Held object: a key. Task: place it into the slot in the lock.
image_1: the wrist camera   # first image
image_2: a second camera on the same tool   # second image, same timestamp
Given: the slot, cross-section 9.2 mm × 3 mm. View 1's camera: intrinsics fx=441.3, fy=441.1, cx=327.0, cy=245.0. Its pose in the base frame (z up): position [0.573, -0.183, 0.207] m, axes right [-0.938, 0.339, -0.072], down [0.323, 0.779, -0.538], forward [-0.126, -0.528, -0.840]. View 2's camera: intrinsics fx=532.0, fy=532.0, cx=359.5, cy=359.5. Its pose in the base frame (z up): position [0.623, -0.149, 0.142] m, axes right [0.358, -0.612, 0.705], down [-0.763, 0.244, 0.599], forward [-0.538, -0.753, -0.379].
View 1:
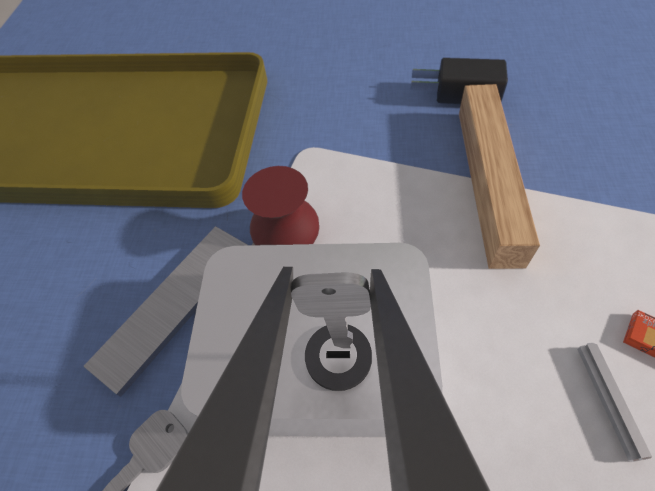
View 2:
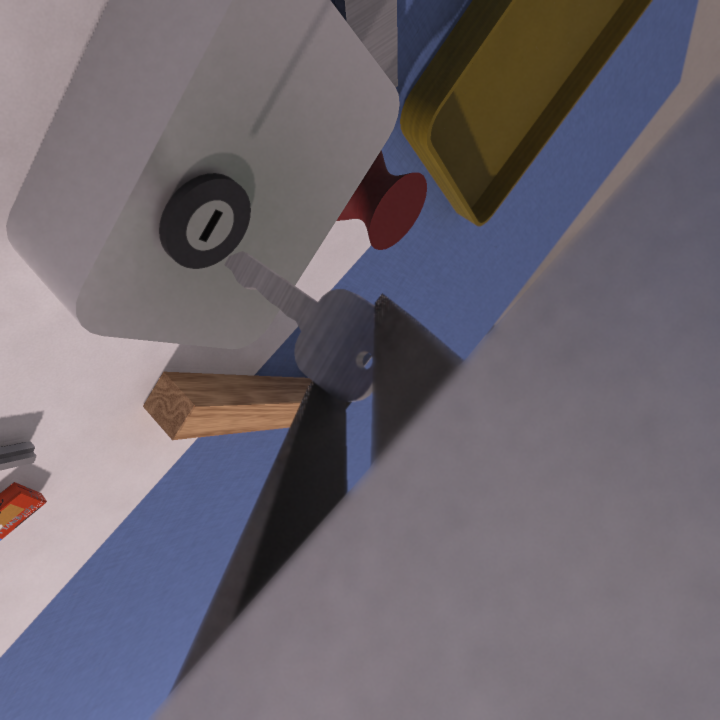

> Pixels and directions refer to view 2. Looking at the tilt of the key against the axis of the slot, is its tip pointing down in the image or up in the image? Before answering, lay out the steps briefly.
Tip at (229, 261)
30 mm back along its center line: (313, 321)
If it were straight, that would be at (308, 329)
The difference has a component of 9.1 px up in the image
At about 4.29 px/mm, that's 9.1 / 4.29 = 2.1 mm
Its tail end leans asin(2.1 / 30) = 4° that way, so its tip points down in the image
So: down
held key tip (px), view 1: (347, 345)
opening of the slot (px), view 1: (338, 354)
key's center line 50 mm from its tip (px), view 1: (327, 280)
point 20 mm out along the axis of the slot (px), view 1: (335, 335)
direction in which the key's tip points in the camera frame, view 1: [0.14, 0.54, 0.83]
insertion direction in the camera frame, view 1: [0.07, 0.54, 0.84]
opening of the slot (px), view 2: (210, 225)
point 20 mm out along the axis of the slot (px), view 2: (259, 266)
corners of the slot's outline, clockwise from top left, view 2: (215, 209), (223, 212), (206, 242), (198, 239)
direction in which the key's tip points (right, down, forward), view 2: [-0.74, -0.54, 0.39]
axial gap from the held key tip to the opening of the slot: 11.8 mm
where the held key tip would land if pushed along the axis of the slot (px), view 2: (202, 237)
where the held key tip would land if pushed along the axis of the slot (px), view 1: (348, 355)
